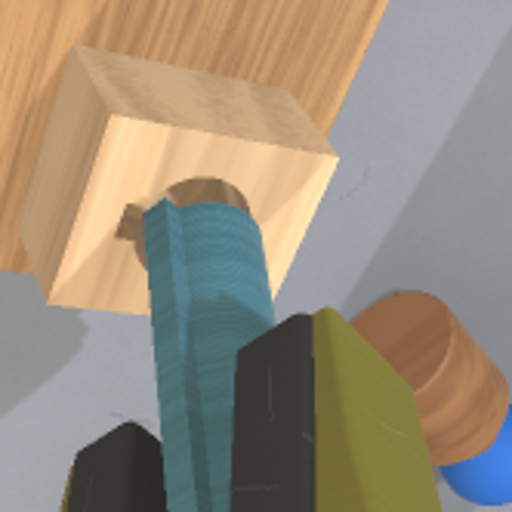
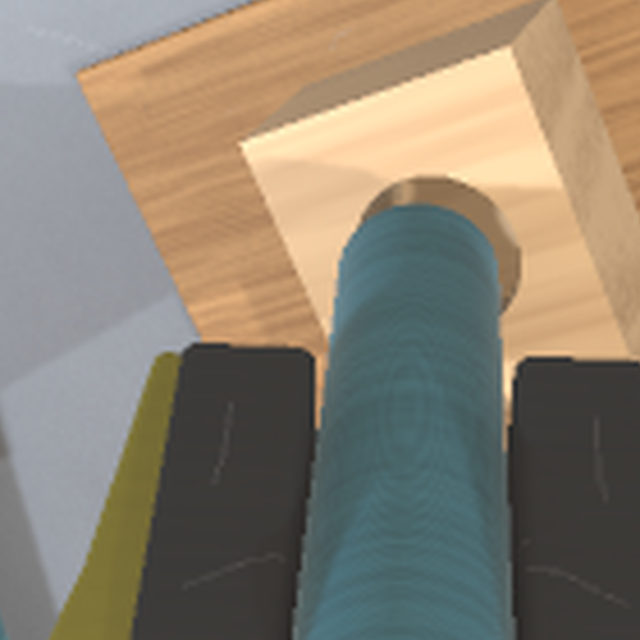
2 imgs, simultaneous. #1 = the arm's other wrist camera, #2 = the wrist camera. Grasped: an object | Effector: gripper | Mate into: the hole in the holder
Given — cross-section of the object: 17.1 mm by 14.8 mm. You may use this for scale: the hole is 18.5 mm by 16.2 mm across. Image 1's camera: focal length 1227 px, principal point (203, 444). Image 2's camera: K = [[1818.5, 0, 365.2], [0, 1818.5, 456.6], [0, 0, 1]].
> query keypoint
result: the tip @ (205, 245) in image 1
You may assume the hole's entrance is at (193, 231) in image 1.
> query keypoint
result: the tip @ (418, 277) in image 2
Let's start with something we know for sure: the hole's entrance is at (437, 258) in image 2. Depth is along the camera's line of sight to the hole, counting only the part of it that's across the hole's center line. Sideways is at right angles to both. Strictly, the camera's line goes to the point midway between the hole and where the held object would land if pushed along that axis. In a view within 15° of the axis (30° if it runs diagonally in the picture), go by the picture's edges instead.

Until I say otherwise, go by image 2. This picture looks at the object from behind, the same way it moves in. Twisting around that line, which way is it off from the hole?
Clockwise.

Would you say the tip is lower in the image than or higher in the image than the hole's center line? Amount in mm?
0.2 mm lower

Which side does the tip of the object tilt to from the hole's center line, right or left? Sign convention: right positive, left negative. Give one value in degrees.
-15

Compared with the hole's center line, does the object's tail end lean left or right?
right

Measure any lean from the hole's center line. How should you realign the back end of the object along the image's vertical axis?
Tilt it up

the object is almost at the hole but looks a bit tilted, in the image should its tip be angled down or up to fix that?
its tip should be angled down.

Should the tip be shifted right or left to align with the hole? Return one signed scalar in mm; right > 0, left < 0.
0.6
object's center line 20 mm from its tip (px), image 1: (220, 363)
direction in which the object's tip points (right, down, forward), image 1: [-0.09, -0.79, 0.60]
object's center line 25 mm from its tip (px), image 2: (412, 419)
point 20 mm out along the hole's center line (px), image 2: (373, 346)
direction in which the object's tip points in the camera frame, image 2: [0.04, -0.54, 0.84]
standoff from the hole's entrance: 4.3 mm
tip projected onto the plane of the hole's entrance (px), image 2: (431, 260)
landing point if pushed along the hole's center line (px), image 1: (194, 227)
